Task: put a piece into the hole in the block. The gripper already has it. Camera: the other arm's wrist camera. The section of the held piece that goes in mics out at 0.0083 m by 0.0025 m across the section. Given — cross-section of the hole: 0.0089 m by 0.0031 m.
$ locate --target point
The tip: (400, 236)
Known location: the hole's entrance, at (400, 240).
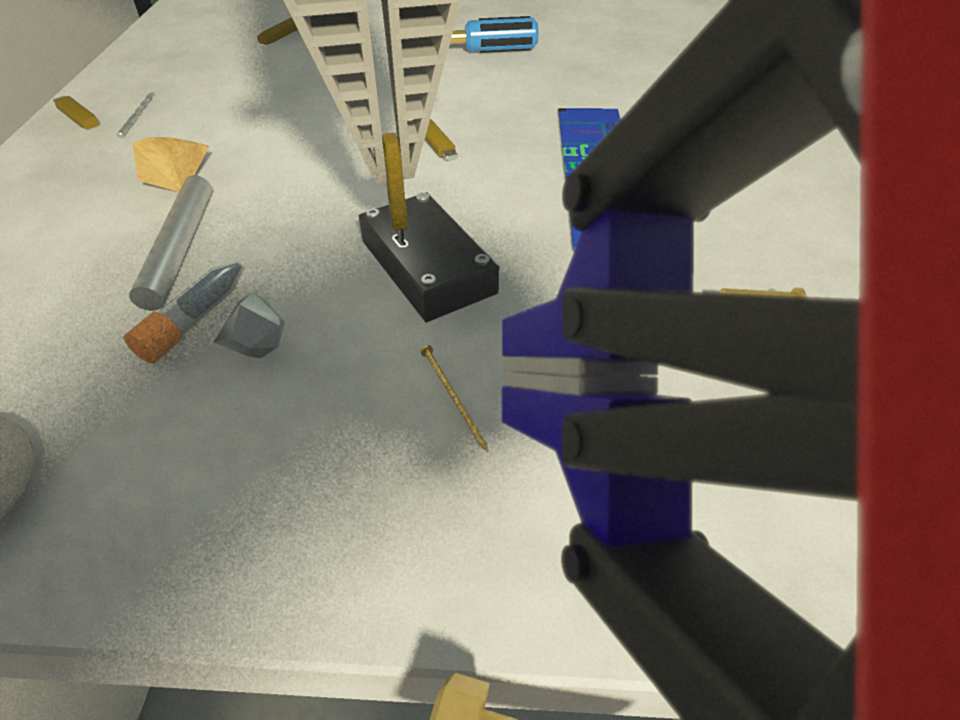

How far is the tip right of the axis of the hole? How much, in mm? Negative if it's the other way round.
0
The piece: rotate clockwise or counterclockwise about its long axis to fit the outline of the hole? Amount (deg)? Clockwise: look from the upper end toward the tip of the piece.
18° counterclockwise
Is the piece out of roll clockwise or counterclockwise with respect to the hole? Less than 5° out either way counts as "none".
clockwise
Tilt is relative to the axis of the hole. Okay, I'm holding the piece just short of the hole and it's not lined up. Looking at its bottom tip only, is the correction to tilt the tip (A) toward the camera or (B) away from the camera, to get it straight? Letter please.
B
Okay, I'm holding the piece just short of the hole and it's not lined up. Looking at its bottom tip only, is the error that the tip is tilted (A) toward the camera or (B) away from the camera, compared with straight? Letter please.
A
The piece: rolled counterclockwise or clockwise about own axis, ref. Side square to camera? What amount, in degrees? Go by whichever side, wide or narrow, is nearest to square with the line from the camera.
5° counterclockwise
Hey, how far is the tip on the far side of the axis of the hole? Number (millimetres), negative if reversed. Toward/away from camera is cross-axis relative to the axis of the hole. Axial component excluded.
-1
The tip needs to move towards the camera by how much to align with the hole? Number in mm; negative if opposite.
-1
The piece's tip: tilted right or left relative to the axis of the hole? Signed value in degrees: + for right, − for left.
0
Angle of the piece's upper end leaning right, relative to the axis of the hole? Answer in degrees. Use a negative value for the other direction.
0
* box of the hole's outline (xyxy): [394, 235, 406, 246]
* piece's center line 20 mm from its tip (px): (396, 197)
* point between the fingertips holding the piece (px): (394, 176)
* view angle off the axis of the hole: 53°
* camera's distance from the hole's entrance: 30.3 cm
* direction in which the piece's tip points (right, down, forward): [0.00, 0.71, 0.71]
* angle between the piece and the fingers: 2°
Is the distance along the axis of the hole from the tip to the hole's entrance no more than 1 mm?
no
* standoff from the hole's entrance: 3 mm
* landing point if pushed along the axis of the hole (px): (401, 242)
